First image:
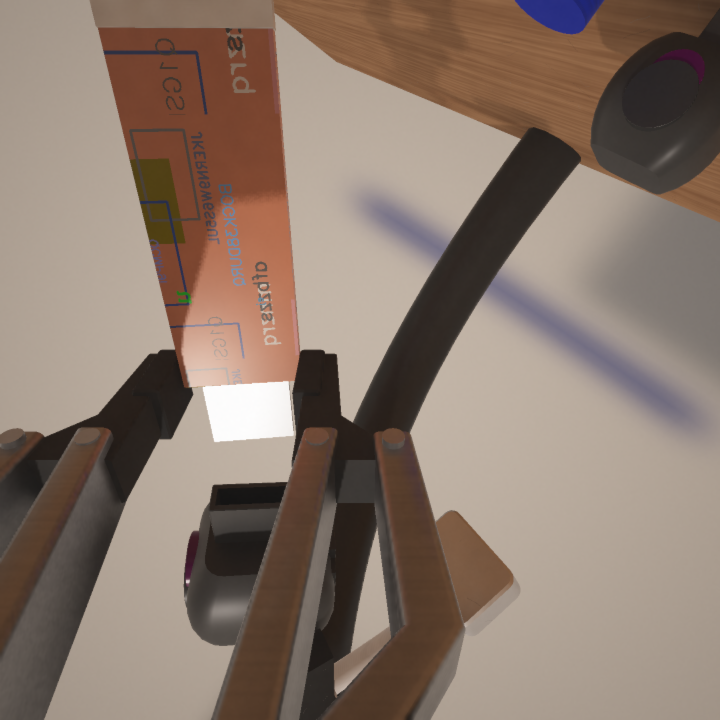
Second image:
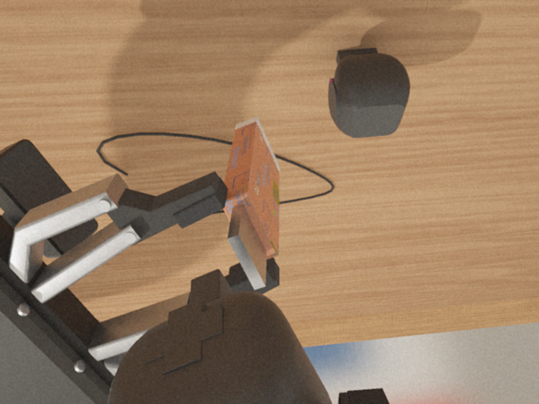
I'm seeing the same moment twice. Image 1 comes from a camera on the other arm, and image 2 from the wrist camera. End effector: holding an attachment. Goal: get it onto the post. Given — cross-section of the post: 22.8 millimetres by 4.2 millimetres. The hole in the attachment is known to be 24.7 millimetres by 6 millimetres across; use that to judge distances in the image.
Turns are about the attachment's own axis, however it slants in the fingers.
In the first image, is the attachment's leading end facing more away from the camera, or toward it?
toward

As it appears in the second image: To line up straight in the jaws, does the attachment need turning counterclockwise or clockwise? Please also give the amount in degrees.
clockwise, 23°
